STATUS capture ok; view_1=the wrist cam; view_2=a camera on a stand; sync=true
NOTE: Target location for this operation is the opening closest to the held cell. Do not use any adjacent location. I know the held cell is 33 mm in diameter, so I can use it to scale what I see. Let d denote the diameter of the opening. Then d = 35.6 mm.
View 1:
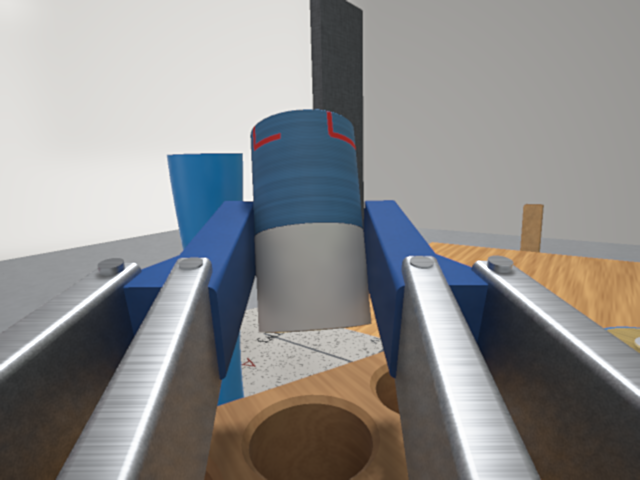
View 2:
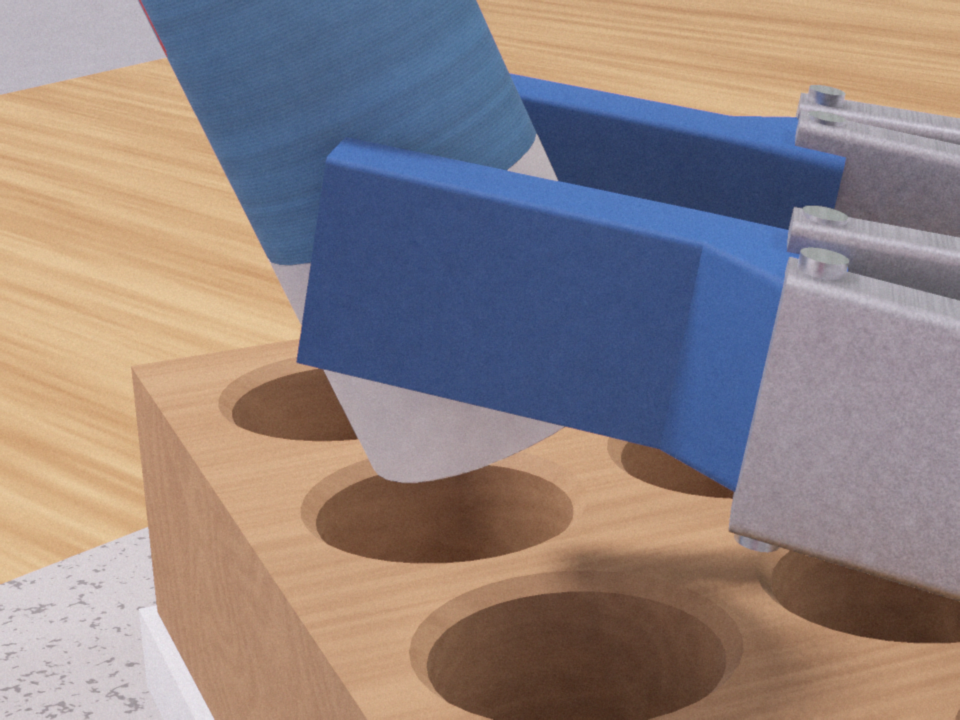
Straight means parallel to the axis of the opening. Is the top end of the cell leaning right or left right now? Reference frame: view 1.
Left
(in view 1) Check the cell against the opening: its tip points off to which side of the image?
Right
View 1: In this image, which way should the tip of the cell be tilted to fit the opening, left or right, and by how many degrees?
Left, 2 degrees
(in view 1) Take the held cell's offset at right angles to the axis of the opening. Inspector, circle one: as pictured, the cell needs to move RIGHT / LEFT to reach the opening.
Left
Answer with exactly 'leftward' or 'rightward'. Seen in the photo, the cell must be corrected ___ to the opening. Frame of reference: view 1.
leftward
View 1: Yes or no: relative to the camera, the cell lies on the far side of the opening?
Yes
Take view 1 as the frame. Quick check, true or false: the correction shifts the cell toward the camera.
True
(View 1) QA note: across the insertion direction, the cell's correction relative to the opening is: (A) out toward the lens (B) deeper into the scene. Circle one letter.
A
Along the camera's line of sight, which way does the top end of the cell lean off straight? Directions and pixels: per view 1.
Away from the camera
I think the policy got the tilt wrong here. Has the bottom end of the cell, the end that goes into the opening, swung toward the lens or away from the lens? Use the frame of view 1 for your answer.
toward
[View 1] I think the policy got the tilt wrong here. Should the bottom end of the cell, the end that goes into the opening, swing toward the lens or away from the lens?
away
